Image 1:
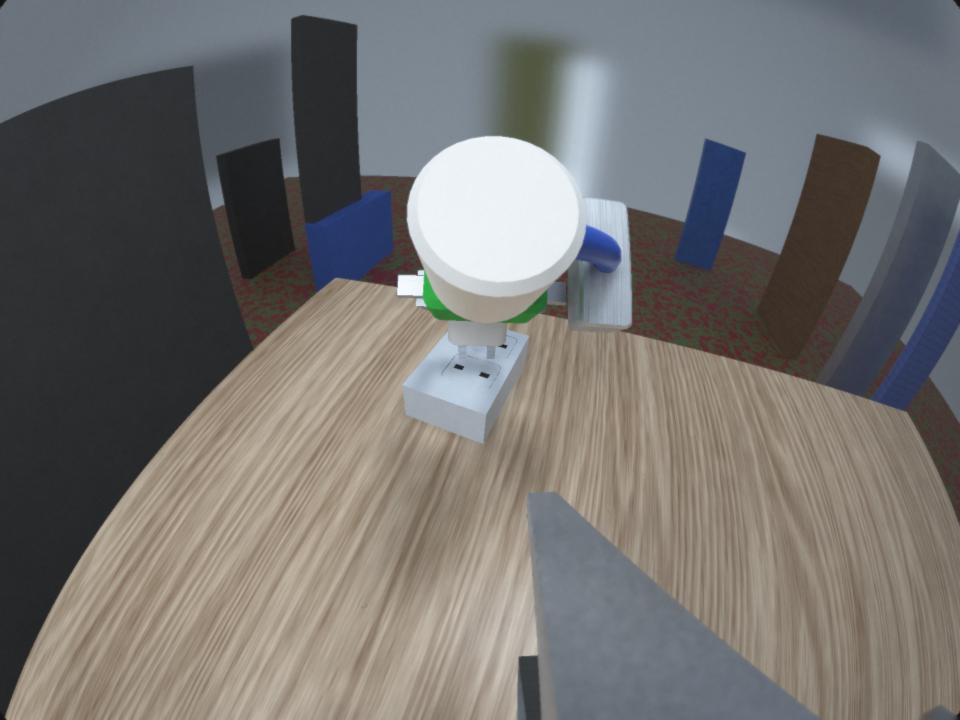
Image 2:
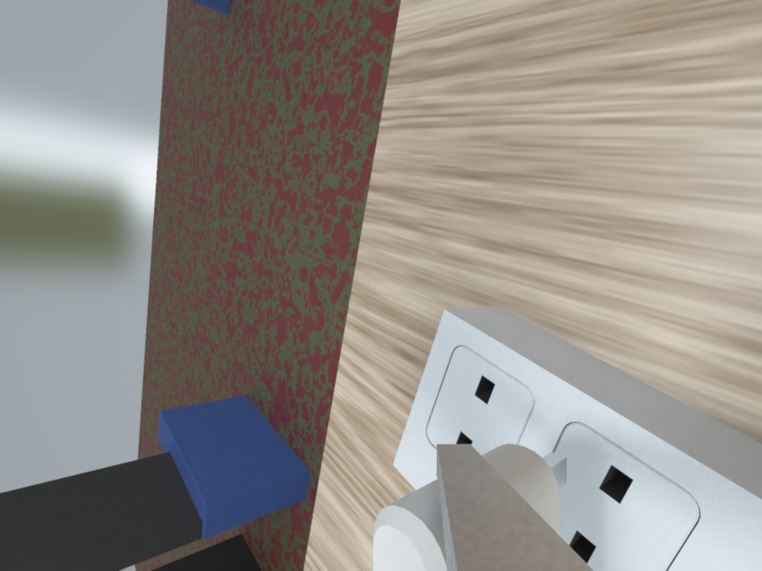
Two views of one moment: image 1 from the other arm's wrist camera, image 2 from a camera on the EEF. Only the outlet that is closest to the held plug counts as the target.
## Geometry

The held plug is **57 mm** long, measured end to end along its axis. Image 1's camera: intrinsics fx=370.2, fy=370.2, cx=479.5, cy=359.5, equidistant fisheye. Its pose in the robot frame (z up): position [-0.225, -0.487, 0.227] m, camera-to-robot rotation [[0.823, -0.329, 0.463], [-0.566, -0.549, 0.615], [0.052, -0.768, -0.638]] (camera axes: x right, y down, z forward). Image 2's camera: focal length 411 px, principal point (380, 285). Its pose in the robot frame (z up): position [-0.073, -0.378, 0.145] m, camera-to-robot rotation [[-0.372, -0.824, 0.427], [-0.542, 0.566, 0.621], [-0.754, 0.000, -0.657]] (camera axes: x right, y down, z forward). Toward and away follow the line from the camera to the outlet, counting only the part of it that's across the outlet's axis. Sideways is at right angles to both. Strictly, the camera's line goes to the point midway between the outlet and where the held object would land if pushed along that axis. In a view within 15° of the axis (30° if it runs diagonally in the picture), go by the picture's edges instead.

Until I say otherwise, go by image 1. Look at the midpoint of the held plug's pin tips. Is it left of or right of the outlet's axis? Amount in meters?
0.0032 m right
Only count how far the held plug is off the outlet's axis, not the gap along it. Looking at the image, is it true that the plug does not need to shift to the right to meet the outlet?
Yes
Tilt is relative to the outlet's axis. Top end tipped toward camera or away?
toward
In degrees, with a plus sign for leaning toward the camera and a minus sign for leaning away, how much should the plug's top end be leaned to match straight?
-2°
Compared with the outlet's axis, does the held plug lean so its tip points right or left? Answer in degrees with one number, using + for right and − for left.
1
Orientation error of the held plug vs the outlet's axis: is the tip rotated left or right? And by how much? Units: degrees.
1° right
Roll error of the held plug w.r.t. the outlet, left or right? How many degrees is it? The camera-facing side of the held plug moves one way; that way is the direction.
23° right
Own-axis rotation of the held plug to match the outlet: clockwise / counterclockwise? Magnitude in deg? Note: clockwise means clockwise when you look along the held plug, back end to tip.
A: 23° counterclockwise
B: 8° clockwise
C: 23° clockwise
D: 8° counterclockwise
C
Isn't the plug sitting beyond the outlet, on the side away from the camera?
Yes
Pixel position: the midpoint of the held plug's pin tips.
(476, 357)
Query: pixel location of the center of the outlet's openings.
(471, 371)
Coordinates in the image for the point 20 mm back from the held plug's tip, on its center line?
(477, 337)
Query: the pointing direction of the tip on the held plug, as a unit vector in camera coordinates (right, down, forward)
[-0.03, 0.75, 0.66]
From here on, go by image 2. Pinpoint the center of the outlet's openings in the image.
(597, 517)
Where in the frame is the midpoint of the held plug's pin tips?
(559, 510)
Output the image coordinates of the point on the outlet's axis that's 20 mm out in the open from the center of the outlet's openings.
(561, 550)
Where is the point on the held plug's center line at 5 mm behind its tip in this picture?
(550, 518)
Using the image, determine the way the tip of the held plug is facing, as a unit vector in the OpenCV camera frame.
[0.74, -0.02, 0.68]
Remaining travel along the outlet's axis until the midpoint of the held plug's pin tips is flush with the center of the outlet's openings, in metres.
0.0099 m
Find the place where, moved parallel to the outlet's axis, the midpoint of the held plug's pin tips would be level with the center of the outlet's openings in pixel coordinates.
(577, 496)
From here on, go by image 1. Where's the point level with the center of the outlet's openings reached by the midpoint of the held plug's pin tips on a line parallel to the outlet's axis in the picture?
(475, 366)
